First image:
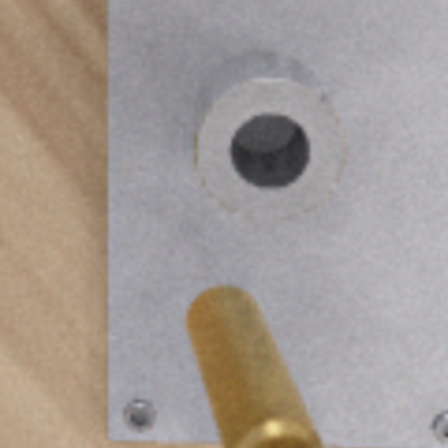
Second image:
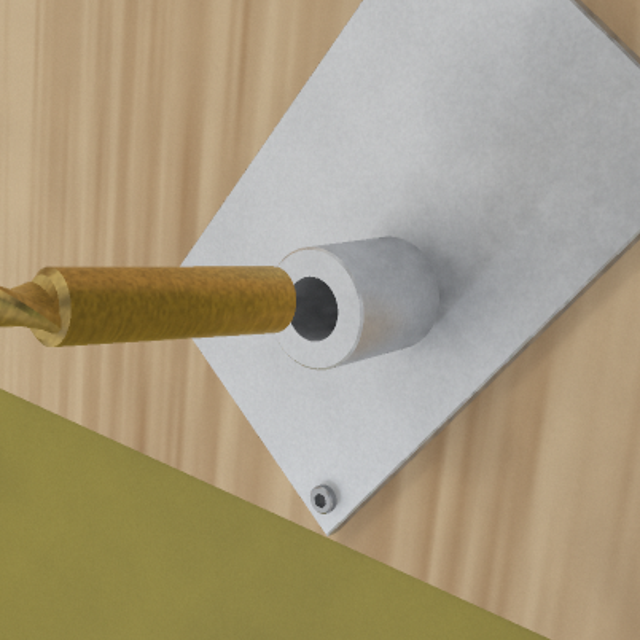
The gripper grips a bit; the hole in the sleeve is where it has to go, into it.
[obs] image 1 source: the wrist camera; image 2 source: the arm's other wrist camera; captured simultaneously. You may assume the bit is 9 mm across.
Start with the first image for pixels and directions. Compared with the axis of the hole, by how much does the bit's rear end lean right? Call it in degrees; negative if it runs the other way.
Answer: +7.3
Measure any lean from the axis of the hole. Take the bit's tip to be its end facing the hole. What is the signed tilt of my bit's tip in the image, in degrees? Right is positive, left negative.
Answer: -7.3°
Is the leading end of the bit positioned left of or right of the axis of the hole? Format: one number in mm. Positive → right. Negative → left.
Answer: -8.5
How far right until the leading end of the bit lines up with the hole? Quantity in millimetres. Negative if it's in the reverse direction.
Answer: +8.5
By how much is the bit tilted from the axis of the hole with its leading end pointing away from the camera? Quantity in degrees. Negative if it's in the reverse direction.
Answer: -1.2
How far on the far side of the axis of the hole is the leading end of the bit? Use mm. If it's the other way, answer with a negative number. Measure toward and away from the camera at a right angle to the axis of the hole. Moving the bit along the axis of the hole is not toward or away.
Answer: +12.9
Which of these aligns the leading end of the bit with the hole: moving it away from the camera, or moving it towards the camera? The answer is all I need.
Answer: Towards
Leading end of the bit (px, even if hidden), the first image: [222, 317]
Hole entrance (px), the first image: [270, 151]
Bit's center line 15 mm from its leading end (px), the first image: [243, 371]
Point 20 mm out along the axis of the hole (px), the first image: [280, 193]
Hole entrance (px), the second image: [312, 309]
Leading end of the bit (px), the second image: [277, 299]
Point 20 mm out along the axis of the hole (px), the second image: [225, 326]
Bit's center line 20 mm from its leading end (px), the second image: [157, 303]
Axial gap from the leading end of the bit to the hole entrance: 24.7 mm
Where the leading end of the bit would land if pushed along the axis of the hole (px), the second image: [384, 279]
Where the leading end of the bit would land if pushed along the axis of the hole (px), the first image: [218, 249]
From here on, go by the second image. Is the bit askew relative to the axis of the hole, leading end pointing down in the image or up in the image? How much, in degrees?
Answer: 6.2° down
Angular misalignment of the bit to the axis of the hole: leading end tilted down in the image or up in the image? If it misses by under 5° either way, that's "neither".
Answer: Down
